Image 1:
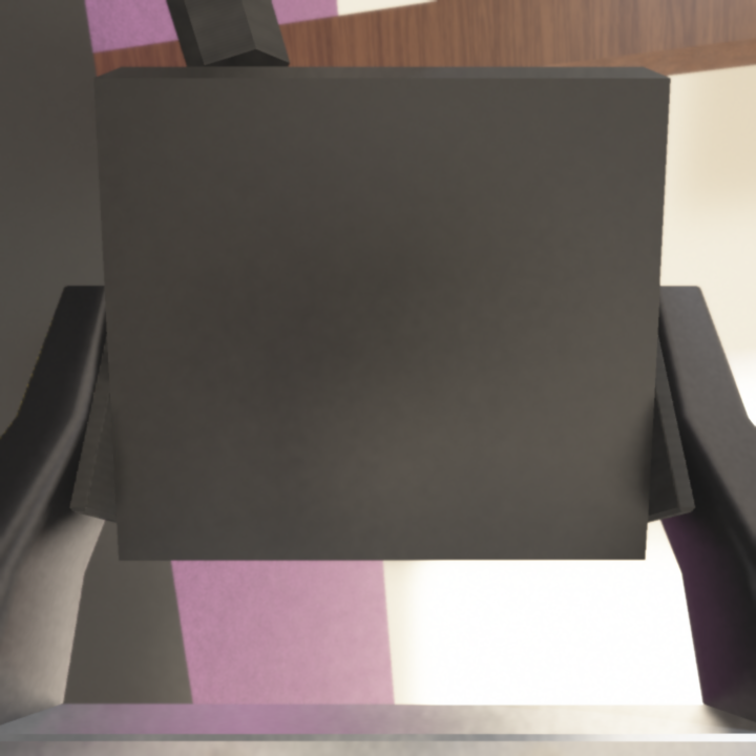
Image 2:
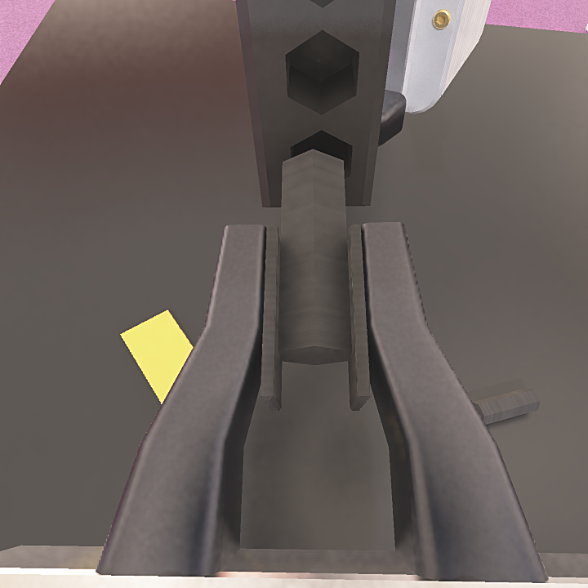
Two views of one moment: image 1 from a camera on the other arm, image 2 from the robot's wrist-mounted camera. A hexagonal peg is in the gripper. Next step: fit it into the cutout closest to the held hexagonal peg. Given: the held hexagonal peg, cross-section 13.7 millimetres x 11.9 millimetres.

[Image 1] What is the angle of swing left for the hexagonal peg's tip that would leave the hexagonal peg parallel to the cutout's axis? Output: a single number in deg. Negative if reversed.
16
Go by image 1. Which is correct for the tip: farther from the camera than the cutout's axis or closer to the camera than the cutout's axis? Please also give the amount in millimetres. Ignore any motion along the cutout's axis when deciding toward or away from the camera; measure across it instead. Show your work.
Image 1: tip at (242, 78), cutout at (239, 99)
Image 2: tip at (313, 172), cutout at (321, 162)
Let g be the gap along the axis, d the offset away from image 1's camera, and s the offset to the right in image 1
s ≈ 0.4 mm
In image 1 it looks 2.7 mm out along the axis: 0.94 g - 0.35 d = 2.7
In image 2 it looks -1.7 mm across the axis (right is positive): -0.98 d - 0.22 s = -1.7
Solving: g = 3.5 mm, d = 1.6 mm
Answer: 1.6 mm farther
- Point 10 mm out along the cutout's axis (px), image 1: (237, 20)
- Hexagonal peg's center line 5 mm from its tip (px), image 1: (231, 40)
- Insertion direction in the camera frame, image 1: [0.00, 0.99, 0.10]
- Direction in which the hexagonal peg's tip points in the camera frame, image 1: [0.28, 0.95, 0.10]
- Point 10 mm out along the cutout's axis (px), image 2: (321, 192)
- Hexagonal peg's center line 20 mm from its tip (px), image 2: (313, 261)
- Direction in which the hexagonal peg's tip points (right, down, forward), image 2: [0.01, -0.93, 0.38]
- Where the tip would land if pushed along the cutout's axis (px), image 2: (313, 162)
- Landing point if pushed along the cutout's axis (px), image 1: (243, 104)
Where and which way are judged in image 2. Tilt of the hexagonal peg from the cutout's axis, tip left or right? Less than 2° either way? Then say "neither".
neither
